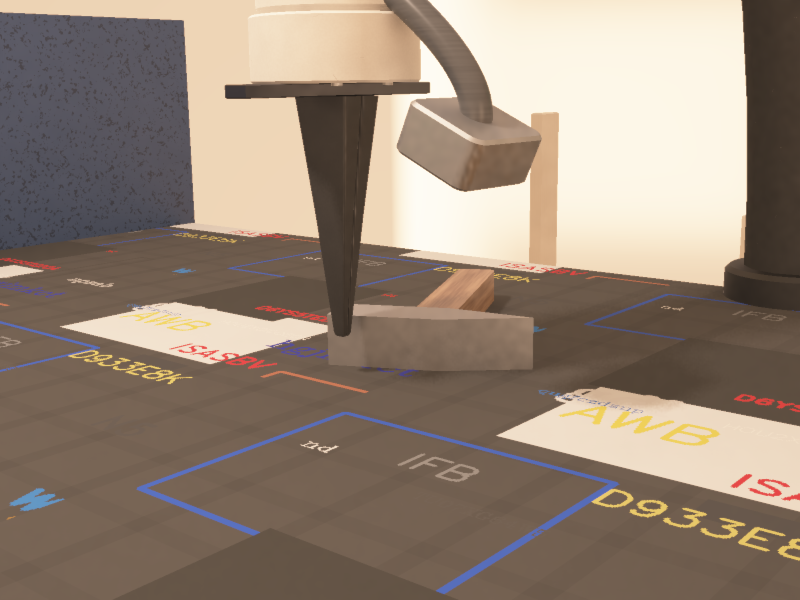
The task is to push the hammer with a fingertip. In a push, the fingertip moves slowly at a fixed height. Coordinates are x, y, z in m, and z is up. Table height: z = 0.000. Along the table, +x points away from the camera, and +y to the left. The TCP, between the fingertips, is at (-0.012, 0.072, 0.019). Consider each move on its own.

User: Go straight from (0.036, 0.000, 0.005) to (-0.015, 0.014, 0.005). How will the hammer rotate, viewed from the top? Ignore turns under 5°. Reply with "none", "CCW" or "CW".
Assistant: CW

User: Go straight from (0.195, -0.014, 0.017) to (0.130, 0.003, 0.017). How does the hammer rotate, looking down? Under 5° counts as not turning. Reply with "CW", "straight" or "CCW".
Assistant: straight

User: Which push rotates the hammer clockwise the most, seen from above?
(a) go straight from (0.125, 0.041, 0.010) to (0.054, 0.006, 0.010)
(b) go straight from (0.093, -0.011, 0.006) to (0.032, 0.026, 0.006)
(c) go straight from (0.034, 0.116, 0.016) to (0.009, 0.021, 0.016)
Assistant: (a)

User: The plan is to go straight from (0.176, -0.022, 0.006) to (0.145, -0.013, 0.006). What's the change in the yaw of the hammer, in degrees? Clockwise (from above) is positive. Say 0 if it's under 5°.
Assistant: 0

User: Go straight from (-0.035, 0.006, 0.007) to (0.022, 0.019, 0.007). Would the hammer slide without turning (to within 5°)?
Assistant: No
